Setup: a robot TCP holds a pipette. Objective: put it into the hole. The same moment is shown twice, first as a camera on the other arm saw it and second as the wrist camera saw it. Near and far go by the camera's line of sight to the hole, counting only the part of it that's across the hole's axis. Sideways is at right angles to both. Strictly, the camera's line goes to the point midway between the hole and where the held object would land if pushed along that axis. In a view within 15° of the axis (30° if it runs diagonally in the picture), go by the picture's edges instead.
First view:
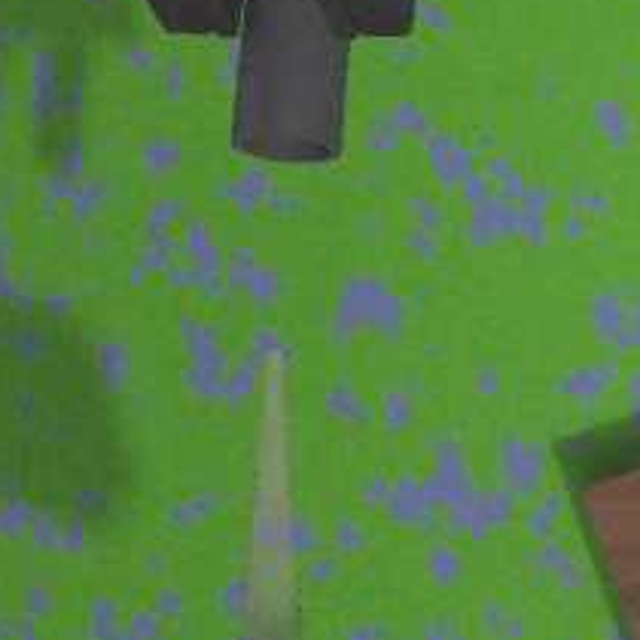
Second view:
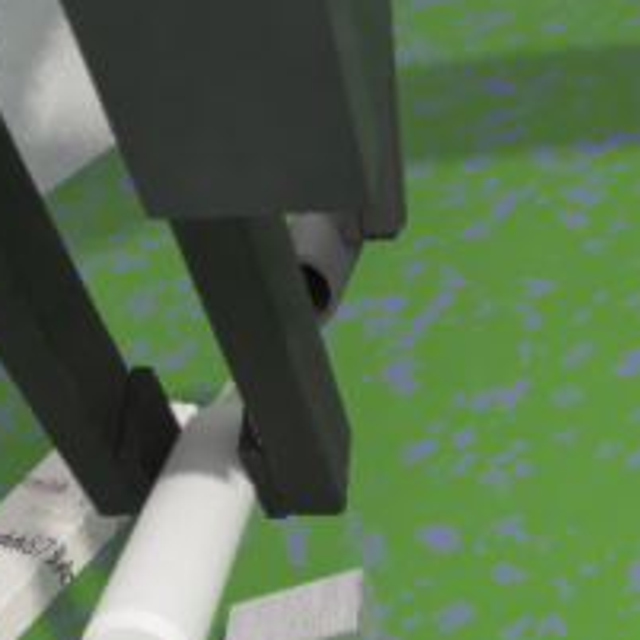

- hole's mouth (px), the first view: [286, 148]
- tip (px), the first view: [275, 349]
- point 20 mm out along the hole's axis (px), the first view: [272, 335]
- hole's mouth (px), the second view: [297, 293]
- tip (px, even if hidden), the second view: [275, 330]
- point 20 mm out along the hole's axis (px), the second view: [271, 345]
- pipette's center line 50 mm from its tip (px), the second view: [199, 507]
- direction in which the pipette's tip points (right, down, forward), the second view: [-0.03, -0.40, 0.92]
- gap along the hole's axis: 21.8 mm
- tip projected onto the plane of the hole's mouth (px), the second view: [303, 274]
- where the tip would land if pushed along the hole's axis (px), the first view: [290, 141]

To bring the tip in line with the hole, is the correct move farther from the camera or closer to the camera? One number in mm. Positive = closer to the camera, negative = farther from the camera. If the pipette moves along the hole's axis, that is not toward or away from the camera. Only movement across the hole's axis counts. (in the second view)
-2.9

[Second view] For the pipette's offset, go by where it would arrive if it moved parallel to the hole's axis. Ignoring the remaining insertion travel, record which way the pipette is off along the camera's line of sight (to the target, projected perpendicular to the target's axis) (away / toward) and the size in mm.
Toward, 2.9 mm

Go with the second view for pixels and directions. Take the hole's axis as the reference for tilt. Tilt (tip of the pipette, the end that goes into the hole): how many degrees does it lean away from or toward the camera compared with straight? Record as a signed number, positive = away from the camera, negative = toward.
2°

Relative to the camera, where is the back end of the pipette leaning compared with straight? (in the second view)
Toward the camera

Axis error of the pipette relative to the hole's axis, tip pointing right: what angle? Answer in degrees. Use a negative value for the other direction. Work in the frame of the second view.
-1
